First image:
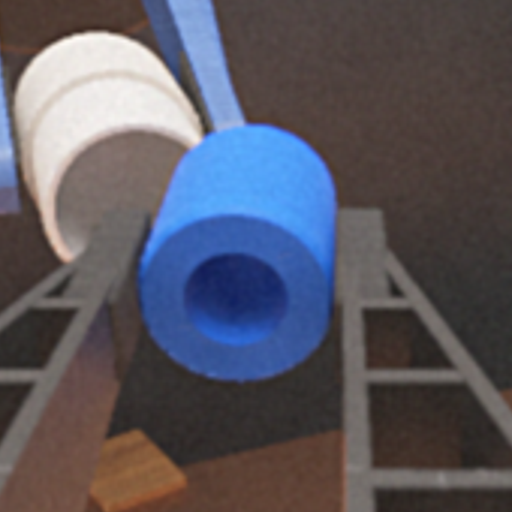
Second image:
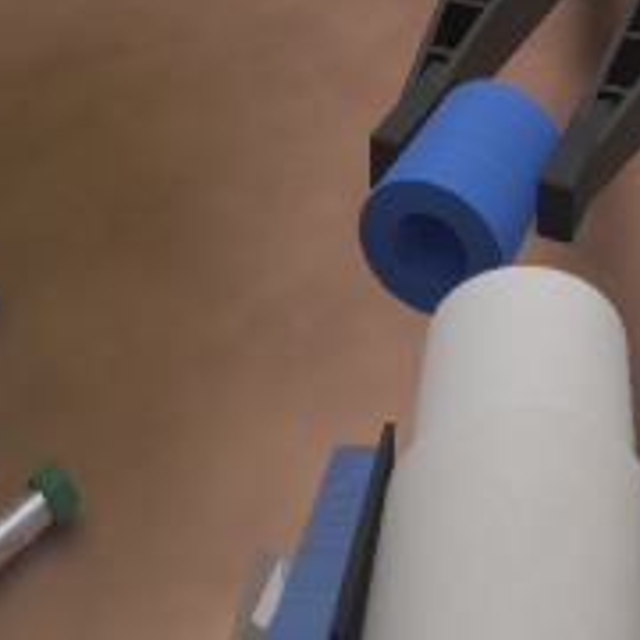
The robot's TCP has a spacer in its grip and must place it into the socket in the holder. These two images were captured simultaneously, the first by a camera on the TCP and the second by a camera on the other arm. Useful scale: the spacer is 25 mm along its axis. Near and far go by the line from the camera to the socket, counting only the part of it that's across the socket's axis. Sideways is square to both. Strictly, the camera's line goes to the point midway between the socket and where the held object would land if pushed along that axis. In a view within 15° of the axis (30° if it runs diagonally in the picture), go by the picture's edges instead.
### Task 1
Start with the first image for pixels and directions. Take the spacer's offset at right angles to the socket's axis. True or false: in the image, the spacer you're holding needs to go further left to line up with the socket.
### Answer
True
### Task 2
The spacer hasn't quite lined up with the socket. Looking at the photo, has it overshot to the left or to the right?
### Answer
It has overshot to the right.
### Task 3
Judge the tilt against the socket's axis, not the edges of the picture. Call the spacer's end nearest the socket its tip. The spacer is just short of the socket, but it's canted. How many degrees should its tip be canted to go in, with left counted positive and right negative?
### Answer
+17°
